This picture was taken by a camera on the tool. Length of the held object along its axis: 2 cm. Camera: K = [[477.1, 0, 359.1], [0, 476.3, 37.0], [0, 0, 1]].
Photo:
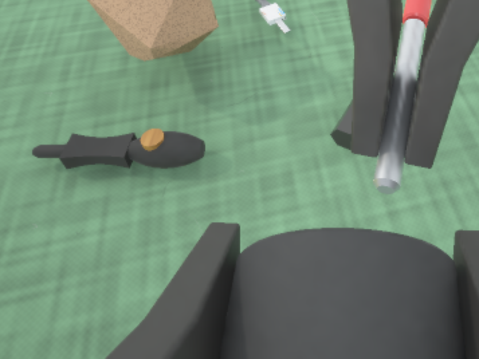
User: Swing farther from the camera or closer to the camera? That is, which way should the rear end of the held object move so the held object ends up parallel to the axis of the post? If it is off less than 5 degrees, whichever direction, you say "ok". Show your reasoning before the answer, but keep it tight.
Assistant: Leading end at [346, 266]
10 mm back along its center line: [344, 324]
If it were straight, that would be at [334, 322]
The difference has a component of 0.0 px farther from the camera
At about 1.23 px/mm, that's 0.0 / 1.23 = 0.0 mm
Its rear end leans asin(0.0 / 10) = 0° that way
=> ok
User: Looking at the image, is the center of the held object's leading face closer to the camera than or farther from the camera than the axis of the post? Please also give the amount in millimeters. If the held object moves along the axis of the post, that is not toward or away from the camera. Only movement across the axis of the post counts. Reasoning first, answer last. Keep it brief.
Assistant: Leading end at [346, 266], post at [385, 190]
Gap along the axis ≈ 15.4 mm
Pushed straight on, it lands at [361, 193]
Its miss has a component of 8.4 px farther from the camera
Scale that way ≈ 2.03 px/mm
Offset = 8.4 / 2.03 = 4.1 mm
=> Farther, 4.1 mm
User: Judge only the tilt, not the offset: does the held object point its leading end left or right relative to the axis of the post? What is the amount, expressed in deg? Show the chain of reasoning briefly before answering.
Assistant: Leading end at [346, 266]
10 mm back along its center line: [344, 324]
If it were straight, that would be at [334, 322]
The difference has a component of 9.9 px right
At about 5.48 px/mm, that's 9.9 / 5.48 = 1.8 mm
Its rear end leans asin(1.8 / 10) = 10° that way, so its leading end points left
=> Left, 10 degrees
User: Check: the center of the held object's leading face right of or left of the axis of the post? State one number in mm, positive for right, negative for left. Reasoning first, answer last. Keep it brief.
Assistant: Leading end at [346, 266], post at [385, 190]
Gap along the axis ≈ 15.4 mm
Pushed straight on, it lands at [361, 193]
Its miss has a component of 22.9 px left
Scale that way ≈ 4.67 px/mm
Offset = 22.9 / 4.67 = 4.9 mm
=> -4.9
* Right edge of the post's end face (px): [394, 191]
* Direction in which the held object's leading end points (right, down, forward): [0.02, -0.74, 0.67]
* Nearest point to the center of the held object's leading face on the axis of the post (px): [372, 265]
